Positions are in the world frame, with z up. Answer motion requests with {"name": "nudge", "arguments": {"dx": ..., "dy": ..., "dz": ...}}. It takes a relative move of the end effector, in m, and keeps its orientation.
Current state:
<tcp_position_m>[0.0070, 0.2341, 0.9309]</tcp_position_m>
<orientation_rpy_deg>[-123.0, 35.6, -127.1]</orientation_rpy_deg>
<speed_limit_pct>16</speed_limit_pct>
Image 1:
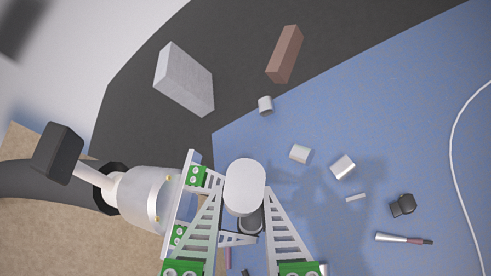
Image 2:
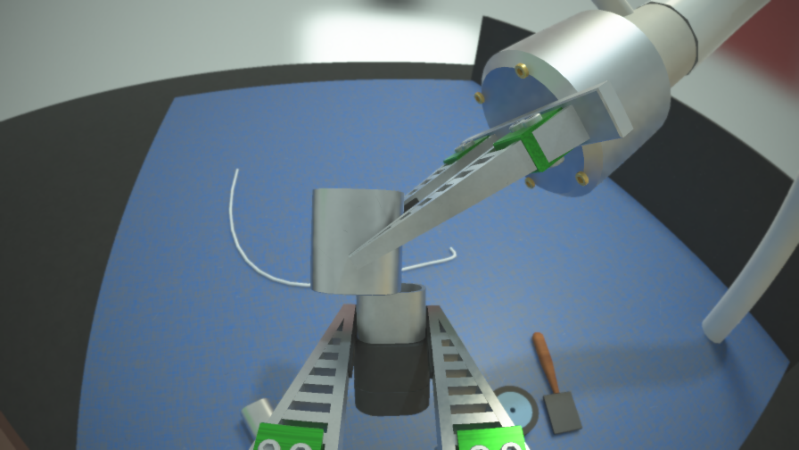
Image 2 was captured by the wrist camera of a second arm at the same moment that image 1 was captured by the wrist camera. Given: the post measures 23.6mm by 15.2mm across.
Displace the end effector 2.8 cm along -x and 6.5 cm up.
{"name": "nudge", "arguments": {"dx": -0.0280, "dy": 0.0000, "dz": 0.0650}}

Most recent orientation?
[-123.0, 35.6, -127.1]
